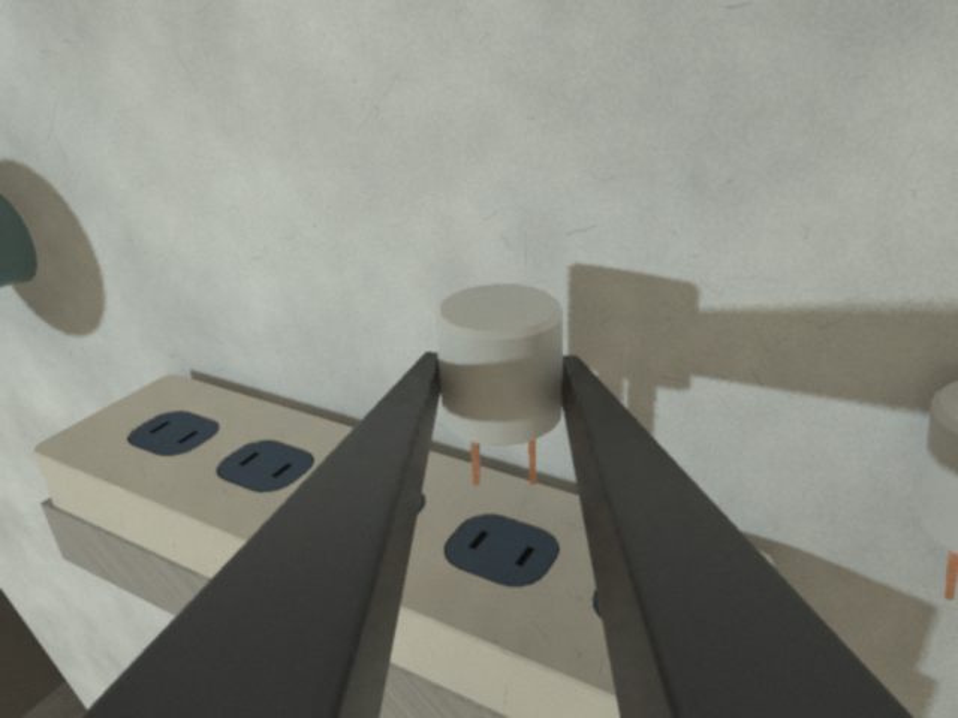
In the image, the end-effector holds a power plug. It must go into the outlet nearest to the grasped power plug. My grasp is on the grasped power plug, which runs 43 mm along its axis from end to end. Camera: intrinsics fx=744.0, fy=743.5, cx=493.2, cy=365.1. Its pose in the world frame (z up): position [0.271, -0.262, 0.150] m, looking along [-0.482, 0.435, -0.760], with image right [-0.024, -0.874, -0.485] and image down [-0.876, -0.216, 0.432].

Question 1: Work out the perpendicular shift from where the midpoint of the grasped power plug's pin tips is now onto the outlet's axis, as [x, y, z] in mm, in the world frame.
[0.0, 0.9, 1.3]
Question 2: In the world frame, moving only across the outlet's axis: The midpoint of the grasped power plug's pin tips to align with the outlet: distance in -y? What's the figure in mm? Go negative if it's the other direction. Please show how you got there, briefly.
Move right ≈ -1.5 mm, along [0.01, -0.87, -0.50]
Move away from the camera ≈ -0.7 mm, along [-0.01, 0.50, -0.87]
y: -1.5 × -0.87 + -0.7 × 0.5 = 1.0 mm
=> -1.0
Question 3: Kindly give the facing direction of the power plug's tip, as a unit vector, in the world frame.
[-1.00, -0.02, 0.00]
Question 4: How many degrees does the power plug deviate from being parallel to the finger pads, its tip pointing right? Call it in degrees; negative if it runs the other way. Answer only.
+3
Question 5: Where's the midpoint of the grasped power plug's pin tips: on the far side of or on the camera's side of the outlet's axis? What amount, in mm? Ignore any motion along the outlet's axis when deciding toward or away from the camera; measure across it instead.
far side, 0.7 mm
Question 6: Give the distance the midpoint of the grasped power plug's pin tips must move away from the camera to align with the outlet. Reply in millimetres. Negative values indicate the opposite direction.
-0.7
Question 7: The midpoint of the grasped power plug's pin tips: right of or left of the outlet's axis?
right
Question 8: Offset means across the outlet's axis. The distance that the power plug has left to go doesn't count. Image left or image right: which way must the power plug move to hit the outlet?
Image left
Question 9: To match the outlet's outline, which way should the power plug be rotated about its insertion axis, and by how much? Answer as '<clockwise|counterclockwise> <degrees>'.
clockwise 28
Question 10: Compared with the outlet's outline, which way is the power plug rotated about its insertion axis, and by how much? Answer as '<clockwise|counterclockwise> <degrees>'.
counterclockwise 28
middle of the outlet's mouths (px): [501, 547]
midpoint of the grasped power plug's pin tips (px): [504, 477]
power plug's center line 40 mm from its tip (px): [498, 318]
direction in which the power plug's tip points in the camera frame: [0.04, 0.88, 0.48]
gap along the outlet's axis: 20.4 mm
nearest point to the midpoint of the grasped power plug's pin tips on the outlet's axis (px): [498, 479]
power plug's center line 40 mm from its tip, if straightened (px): [498, 318]
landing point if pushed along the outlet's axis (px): [507, 545]
